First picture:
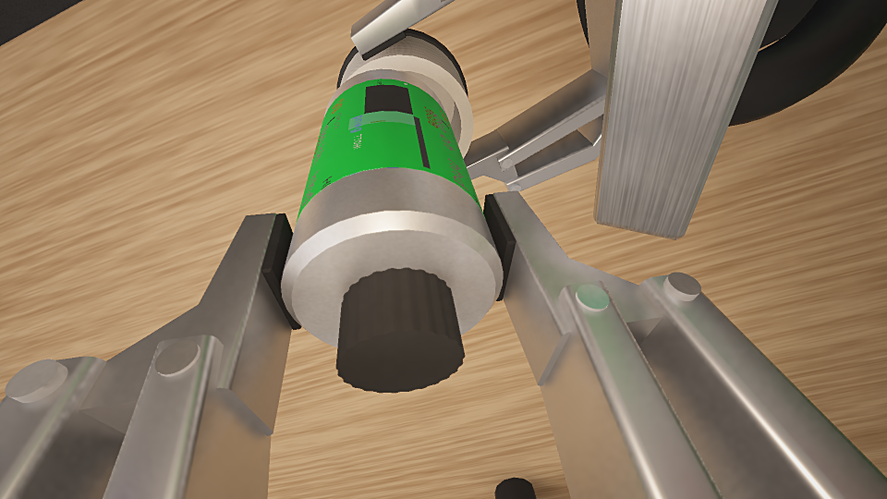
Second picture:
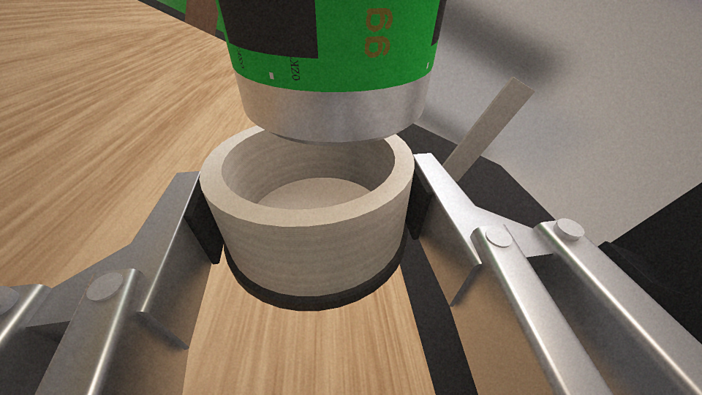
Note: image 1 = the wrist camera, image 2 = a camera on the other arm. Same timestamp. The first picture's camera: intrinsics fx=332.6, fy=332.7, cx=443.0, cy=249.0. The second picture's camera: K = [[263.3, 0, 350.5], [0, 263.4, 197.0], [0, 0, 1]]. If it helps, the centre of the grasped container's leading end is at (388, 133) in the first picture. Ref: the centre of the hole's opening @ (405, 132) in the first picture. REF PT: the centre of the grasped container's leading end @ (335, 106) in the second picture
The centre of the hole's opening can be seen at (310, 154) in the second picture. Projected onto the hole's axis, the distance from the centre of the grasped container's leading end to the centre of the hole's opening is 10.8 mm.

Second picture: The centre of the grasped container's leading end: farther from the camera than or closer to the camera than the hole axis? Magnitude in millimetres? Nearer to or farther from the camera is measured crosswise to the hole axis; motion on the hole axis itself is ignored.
Farther, 3 mm
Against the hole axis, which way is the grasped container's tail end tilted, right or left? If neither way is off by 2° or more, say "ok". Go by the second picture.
ok
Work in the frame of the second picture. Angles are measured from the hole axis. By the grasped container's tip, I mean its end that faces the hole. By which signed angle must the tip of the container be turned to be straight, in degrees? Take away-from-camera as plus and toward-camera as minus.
-3°
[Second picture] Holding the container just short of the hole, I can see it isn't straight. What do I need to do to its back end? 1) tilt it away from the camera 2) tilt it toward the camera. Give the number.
1
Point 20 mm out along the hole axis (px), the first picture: (406, 160)
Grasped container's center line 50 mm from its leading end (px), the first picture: (394, 229)
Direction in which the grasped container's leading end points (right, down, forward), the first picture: [-0.14, -0.69, 0.71]
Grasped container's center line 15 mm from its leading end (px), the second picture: (333, 33)
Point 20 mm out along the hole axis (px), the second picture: (301, 68)
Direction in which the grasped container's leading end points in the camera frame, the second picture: [-0.02, 0.75, 0.66]
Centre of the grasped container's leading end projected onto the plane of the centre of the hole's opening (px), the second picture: (336, 146)
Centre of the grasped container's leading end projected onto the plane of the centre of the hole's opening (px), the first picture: (388, 118)
